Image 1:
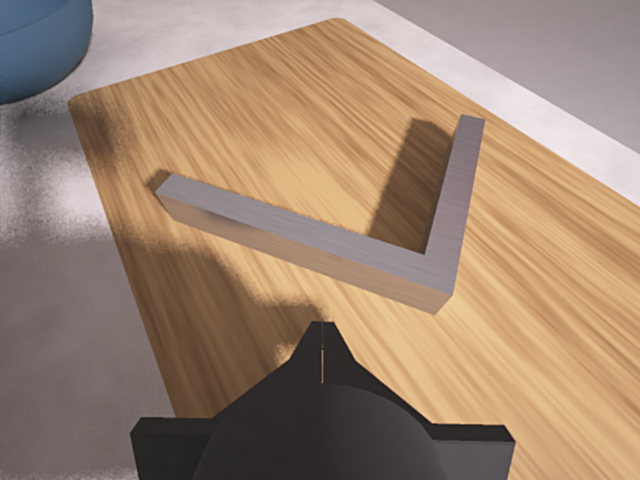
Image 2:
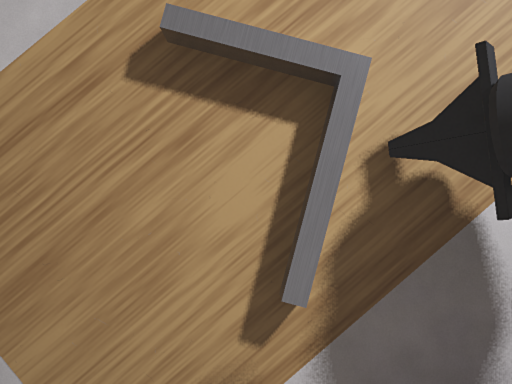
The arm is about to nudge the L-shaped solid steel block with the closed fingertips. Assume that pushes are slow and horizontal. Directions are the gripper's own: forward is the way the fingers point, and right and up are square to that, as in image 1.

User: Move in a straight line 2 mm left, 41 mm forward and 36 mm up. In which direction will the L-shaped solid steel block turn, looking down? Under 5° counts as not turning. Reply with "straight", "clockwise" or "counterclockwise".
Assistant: clockwise
